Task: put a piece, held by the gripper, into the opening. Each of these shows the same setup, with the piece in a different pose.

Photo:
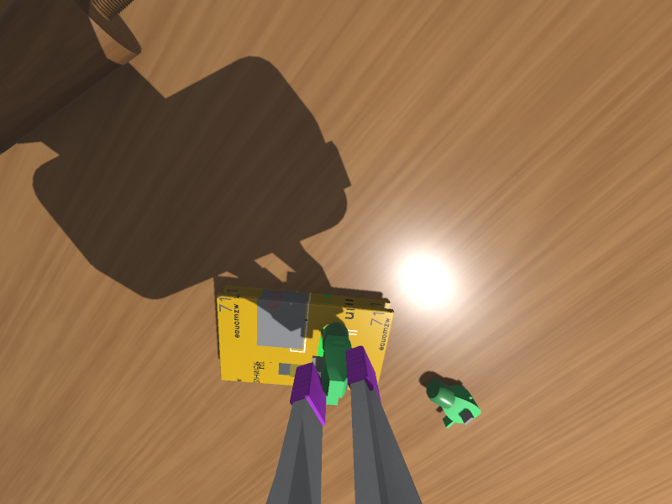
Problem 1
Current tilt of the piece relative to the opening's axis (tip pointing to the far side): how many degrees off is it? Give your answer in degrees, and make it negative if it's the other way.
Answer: 1

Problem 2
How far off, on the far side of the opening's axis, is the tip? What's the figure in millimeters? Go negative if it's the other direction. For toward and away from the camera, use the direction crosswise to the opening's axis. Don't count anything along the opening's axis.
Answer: -2.9

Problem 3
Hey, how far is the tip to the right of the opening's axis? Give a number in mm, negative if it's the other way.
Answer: 1.5
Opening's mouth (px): (333, 334)

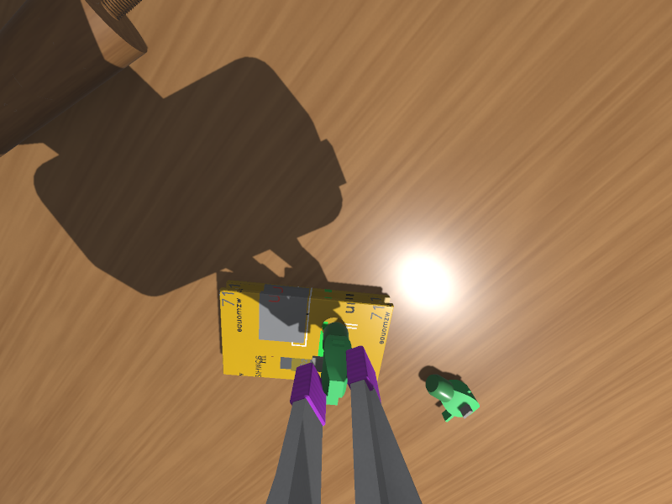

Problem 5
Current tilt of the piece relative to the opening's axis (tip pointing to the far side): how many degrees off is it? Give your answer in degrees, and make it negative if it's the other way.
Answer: 0

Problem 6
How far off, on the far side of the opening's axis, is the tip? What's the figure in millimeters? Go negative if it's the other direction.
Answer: -1.3

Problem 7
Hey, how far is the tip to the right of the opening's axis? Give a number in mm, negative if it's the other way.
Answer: 1.1
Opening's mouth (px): (333, 328)

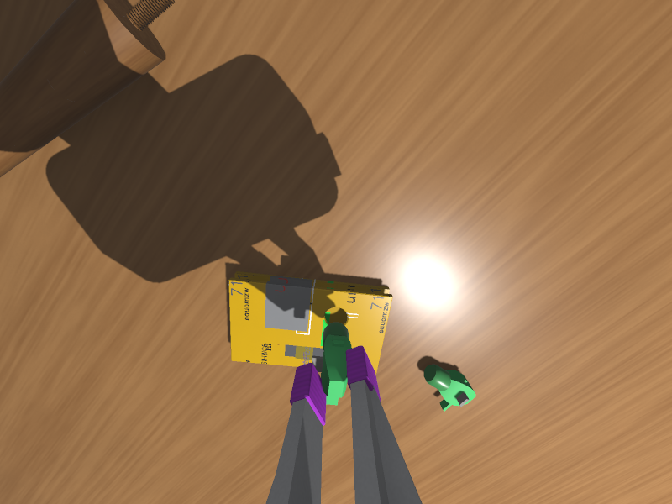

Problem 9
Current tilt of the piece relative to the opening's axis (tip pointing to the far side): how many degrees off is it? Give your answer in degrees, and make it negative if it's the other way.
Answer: 0

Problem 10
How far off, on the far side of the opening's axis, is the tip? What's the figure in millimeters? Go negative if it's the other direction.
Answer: 0.0

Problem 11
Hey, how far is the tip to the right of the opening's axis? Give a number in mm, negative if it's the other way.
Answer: 0.0
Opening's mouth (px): (335, 318)

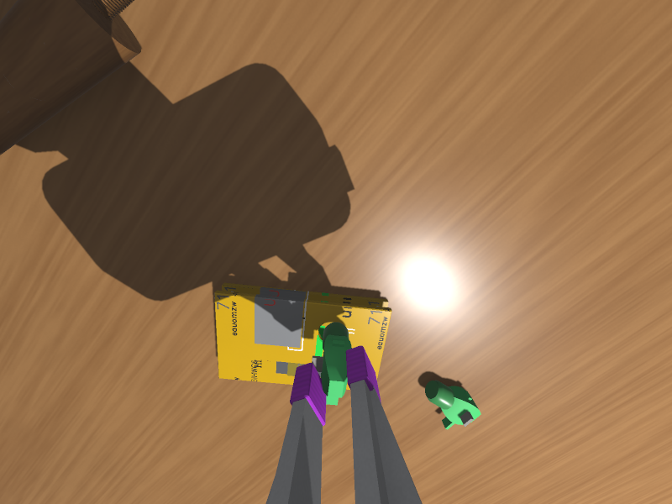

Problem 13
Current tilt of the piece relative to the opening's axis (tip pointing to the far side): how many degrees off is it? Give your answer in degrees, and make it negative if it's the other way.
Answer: 0

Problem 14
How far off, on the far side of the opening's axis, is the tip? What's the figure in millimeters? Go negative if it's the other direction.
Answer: -2.0

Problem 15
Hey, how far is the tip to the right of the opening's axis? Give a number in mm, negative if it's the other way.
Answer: 2.8
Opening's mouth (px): (330, 333)

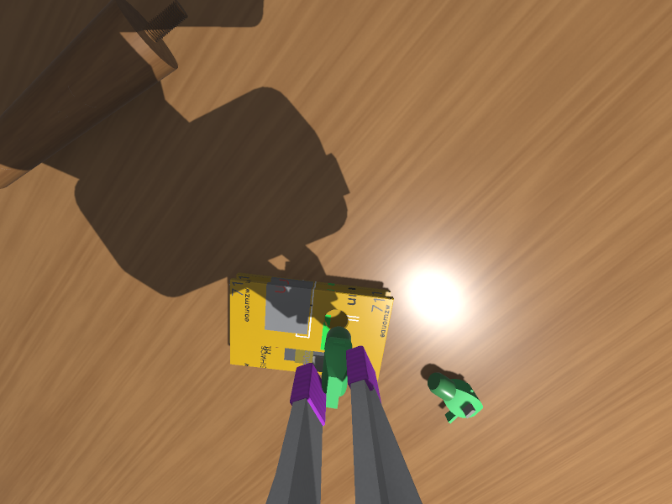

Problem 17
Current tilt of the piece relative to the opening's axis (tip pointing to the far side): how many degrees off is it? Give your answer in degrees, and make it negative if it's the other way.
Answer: 3

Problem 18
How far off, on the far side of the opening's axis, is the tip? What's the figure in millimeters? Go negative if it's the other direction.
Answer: 3.2

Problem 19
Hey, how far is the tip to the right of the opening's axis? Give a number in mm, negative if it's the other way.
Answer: 1.8
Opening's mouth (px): (336, 320)

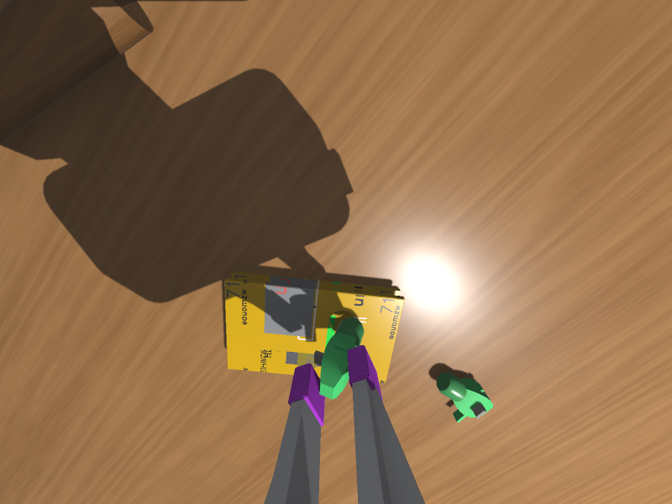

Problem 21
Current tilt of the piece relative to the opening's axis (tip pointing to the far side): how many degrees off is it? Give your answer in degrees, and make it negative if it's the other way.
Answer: -10

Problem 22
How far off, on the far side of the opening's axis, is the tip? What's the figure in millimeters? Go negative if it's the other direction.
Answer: 0.6

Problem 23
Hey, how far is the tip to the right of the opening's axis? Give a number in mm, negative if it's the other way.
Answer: 5.6
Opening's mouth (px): (341, 322)

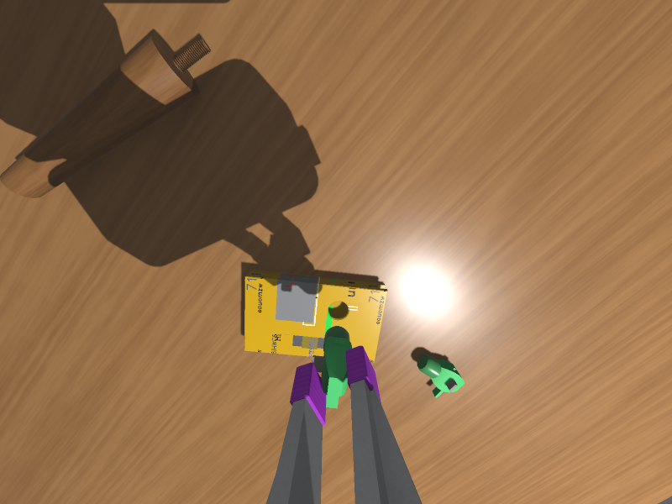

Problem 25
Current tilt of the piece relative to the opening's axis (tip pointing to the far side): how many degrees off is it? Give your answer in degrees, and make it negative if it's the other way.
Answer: 3

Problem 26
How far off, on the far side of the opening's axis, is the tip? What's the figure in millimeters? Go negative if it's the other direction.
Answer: -2.5

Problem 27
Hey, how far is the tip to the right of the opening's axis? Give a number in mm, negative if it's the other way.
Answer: -0.9
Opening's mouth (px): (338, 310)

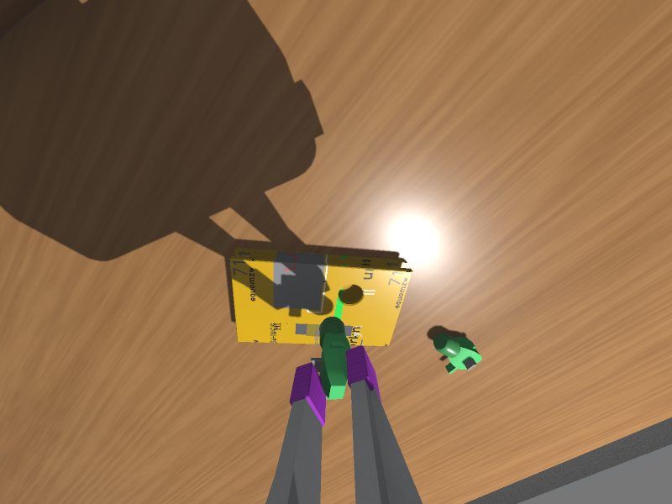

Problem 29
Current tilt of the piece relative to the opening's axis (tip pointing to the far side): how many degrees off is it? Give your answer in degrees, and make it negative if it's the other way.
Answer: 0

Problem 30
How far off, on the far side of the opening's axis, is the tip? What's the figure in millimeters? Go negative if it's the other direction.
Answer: 10.4

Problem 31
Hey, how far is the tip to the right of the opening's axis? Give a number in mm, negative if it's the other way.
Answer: -11.8
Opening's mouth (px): (350, 295)
